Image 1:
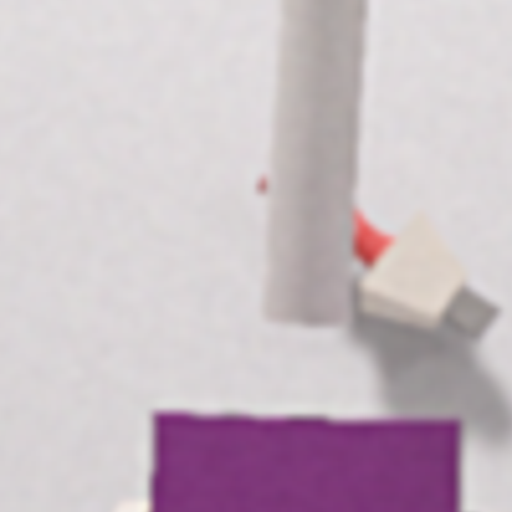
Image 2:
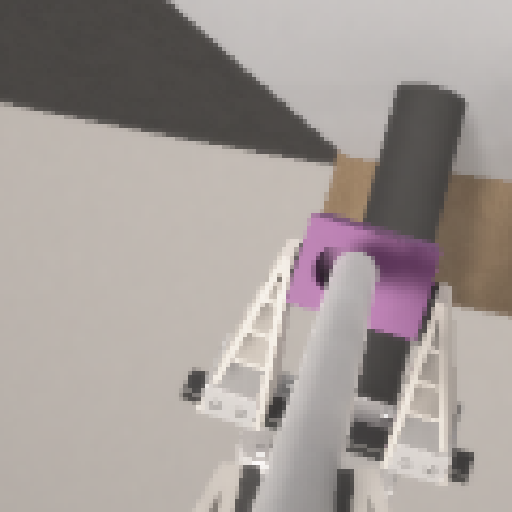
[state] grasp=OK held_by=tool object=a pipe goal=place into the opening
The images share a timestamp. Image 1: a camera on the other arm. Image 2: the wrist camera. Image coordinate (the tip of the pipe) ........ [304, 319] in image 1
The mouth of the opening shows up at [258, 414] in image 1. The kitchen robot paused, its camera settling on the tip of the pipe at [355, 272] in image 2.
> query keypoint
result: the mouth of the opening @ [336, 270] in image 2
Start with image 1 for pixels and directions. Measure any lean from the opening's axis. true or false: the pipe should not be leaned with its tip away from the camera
true
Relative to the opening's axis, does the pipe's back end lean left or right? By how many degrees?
1° right
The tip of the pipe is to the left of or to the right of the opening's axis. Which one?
right
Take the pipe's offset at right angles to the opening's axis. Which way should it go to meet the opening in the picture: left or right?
Left
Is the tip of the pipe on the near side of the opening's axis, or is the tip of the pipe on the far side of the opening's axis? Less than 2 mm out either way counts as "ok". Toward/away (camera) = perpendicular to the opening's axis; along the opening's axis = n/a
ok
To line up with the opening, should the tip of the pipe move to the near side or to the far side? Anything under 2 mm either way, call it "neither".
neither
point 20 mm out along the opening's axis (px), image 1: [262, 249]
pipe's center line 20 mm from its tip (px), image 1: [313, 155]
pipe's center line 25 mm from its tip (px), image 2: [347, 303]
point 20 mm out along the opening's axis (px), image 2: [329, 275]
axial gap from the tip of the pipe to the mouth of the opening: 11.7 mm
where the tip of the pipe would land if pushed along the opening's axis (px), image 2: [358, 269]
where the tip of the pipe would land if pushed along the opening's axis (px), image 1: [303, 416]
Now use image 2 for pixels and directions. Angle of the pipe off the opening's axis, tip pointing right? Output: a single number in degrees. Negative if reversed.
0
